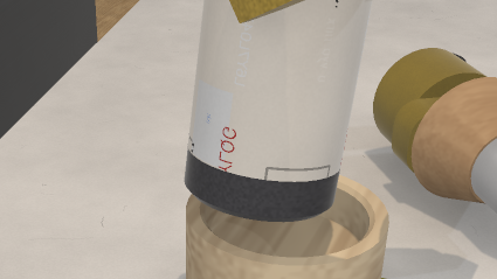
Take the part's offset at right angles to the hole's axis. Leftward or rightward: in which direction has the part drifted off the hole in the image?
Leftward
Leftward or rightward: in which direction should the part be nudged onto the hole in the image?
Rightward
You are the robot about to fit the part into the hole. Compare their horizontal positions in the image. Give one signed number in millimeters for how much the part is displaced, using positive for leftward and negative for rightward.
+9 mm
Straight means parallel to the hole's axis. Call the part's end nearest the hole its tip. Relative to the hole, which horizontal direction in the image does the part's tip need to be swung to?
Right
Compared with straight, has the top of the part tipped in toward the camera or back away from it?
It has tipped 7.7 degrees back away from the camera.
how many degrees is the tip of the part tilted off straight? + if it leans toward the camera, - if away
+7.7°
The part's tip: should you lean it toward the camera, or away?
away
